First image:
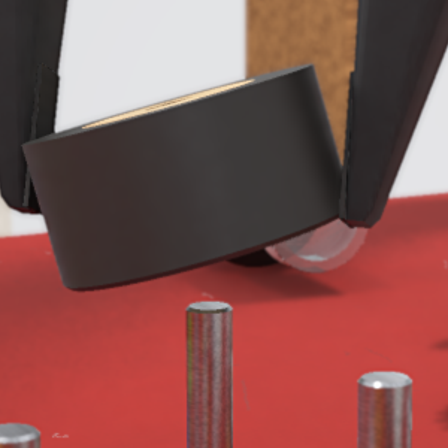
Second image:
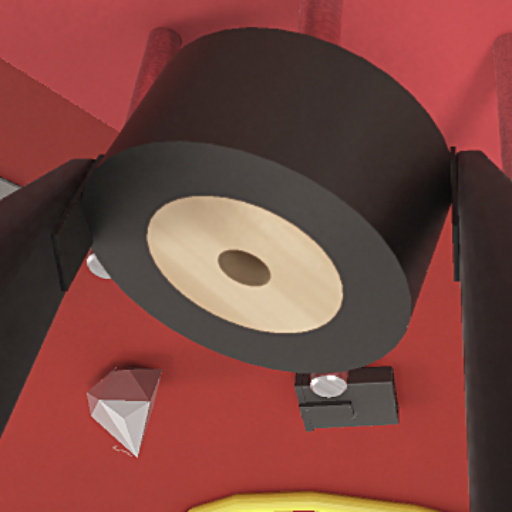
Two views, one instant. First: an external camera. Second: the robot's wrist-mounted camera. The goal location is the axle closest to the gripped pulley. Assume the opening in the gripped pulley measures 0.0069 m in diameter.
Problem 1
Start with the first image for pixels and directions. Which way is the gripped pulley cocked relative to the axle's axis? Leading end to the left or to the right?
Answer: right

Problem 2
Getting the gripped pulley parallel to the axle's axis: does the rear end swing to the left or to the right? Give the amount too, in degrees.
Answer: right, 16 deg

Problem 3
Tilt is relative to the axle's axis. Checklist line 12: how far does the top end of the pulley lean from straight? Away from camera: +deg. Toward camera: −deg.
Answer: 4°

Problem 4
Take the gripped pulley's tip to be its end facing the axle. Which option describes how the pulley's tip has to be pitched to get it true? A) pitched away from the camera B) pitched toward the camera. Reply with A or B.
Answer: A

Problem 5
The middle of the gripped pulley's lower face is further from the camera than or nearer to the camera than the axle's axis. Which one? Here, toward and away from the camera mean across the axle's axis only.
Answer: further

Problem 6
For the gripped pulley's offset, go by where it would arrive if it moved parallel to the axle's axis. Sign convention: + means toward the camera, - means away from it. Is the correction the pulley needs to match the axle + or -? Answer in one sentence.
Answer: The correction is +.
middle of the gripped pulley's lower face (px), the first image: (210, 247)
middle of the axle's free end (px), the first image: (209, 305)
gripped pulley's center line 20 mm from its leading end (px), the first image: (171, 113)
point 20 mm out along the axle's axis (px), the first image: (208, 166)
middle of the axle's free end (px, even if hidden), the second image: (310, 114)
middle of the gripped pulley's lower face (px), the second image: (304, 148)
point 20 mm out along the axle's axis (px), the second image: (300, 220)
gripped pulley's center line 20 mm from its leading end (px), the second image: (248, 259)
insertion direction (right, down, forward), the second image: [-0.03, -0.69, 0.73]
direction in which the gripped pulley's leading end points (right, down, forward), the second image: [0.24, -0.67, 0.70]
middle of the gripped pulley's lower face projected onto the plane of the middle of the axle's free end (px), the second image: (308, 108)
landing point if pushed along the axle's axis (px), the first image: (210, 303)

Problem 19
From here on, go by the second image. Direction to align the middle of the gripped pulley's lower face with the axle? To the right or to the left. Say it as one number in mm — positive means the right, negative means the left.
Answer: 0.4

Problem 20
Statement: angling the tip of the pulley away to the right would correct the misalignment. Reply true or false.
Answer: false

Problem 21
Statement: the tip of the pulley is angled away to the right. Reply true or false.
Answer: true
